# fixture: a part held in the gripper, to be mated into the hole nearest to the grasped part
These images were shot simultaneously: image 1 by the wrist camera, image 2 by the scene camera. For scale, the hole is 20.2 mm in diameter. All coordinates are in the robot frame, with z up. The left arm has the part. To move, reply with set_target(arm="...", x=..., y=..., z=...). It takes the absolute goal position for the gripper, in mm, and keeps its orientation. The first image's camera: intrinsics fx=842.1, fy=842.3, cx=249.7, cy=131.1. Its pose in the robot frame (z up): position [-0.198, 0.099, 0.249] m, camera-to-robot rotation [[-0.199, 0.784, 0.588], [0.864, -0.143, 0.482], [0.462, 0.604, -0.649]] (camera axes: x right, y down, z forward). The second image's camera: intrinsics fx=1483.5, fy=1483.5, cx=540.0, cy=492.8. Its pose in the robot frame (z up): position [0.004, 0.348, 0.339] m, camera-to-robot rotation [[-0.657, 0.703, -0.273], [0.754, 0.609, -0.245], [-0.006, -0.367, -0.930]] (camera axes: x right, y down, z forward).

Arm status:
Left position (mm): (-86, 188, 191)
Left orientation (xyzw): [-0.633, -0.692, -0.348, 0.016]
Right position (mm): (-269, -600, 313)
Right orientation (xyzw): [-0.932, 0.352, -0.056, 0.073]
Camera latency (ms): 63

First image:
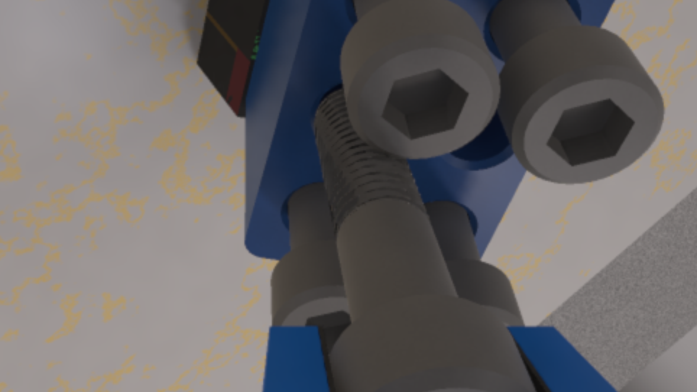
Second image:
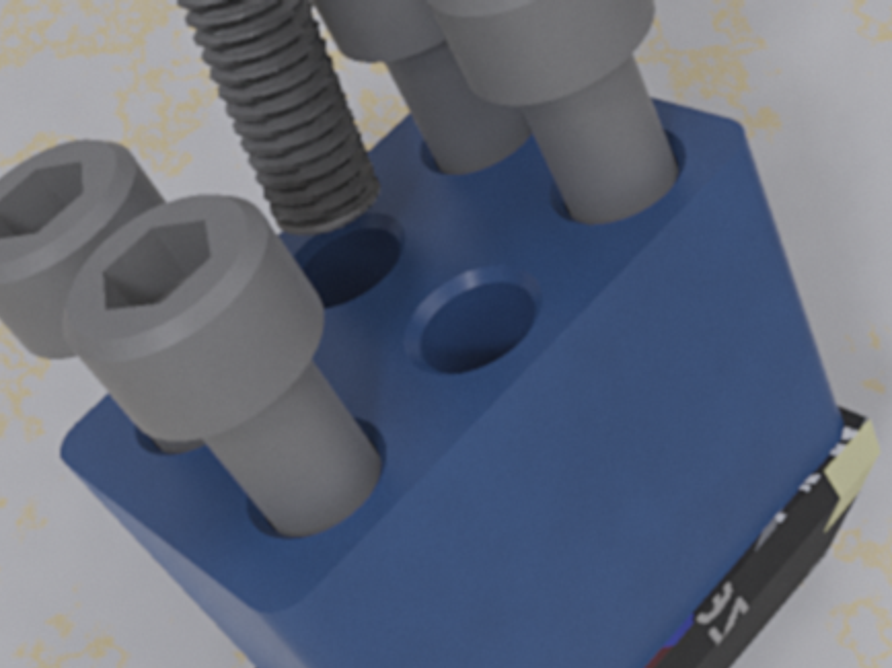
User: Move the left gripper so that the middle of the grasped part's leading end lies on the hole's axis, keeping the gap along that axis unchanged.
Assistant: set_target(arm="left", x=-82, y=191, z=192)
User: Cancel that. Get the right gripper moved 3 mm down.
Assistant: set_target(arm="right", x=-269, y=-600, z=310)
